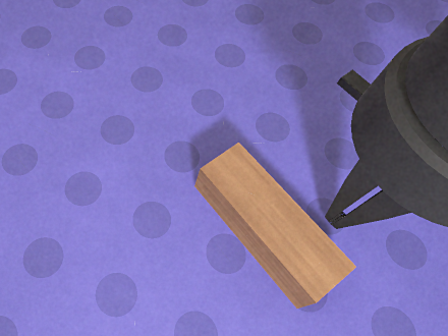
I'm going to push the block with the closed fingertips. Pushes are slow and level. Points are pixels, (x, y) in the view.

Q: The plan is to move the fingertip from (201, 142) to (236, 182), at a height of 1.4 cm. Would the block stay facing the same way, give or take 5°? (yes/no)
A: yes
